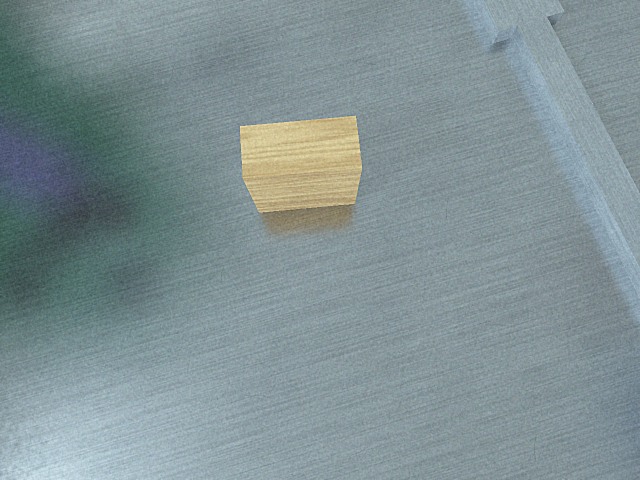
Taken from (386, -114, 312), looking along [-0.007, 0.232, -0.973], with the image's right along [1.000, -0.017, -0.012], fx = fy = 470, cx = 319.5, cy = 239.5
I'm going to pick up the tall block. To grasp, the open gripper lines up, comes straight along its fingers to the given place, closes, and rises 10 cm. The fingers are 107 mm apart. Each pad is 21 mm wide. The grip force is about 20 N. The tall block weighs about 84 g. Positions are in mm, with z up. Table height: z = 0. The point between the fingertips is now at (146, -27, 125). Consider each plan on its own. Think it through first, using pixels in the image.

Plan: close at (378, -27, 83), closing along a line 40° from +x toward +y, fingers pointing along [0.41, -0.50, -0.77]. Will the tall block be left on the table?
Open fingertips: (227, 246) and (385, 118)
Their height above the table: 83 mm
Way in: clear.
Between the pads: nothing. They close 14 mm short of it.
Answer: Yes

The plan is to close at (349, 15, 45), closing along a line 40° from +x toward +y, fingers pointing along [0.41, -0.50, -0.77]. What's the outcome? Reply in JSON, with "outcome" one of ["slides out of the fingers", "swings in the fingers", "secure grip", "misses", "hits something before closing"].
Open fingertips: (193, 191) and (328, 86)
Their height above the table: 45 mm
Way in: clear.
The fingers overlap it by 19 mm from their tips.
They meet a corner or a slope.
That's too steep for friction to hold.
Answer: {"outcome": "slides out of the fingers"}

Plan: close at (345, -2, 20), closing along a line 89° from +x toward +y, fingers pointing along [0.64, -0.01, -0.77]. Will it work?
Open fingertips: (263, 105) and (259, 258)
Their height above the table: 20 mm
Way in: clear.
The fingers overlap it by 22 mm from their tips.
Width at the pads: 32 mm
Once gripped, the pads press on it head-on.
Weight: about 84 g
Center of mass: (302, 168)
The pads can hold that.
Answer: Yes.

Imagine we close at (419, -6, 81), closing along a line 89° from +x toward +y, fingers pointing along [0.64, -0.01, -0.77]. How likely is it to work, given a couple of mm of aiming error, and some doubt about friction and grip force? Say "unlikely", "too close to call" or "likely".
Open fingertips: (381, 52) and (389, 239)
Their height above the table: 81 mm
Way in: clear.
Between the pads: nothing. They close 14 mm to the side of it.
Answer: unlikely

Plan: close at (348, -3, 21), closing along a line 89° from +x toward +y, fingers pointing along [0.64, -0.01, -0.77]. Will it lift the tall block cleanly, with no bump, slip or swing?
Open fingertips: (266, 106) and (262, 259)
Their height above the table: 21 mm
Way in: clear.
The fingers overlap it by 26 mm from their tips.
Width at the pads: 32 mm
Once gripped, the pads press on it head-on.
Weight: about 84 g
Center of mass: (302, 168)
The pads can hold that.
Answer: Yes

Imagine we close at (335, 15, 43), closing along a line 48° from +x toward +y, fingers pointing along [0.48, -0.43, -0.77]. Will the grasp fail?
Open fingertips: (179, 202) and (297, 81)
Their height above the table: 43 mm
Way in: clear.
The fingers overlap it by 6 mm from their tips.
They meet a corner or a slope.
That's too steep for friction to hold.
Answer: Yes.

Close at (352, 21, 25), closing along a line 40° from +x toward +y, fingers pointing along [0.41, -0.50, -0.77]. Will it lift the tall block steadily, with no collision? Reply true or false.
Open fingertips: (205, 194) and (331, 95)
Their height above the table: 25 mm
Way in: clear.
The fingers overlap it by 14 mm from their tips.
They only catch its edge, so the first finger pushes it aside.
Answer: false

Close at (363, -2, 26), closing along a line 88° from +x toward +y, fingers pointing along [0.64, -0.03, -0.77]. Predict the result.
Open fingertips: (283, 256) and (290, 100)
Their height above the table: 26 mm
Way in: clear.
The fingers overlap it by 46 mm from their tips.
Width at the pads: 34 mm
Once gripped, the pads press on it head-on.
Weight: about 84 g
Center of mass: (302, 168)
The pads can hold that.
Answer: It's held firmly, and lifts cleanly.
